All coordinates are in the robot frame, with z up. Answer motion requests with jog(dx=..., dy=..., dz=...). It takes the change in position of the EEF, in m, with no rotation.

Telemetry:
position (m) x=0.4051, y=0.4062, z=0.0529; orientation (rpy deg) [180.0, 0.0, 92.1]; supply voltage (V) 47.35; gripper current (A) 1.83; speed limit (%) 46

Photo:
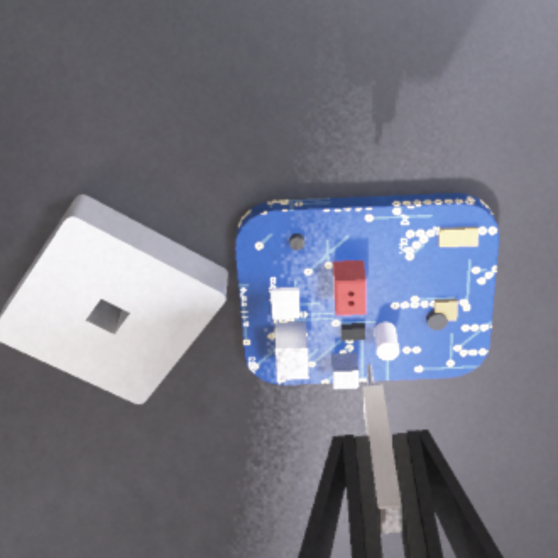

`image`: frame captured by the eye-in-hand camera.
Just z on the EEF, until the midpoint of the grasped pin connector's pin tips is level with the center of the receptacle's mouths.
jog(dx=0.0000, dy=0.0000, dz=-0.0228)
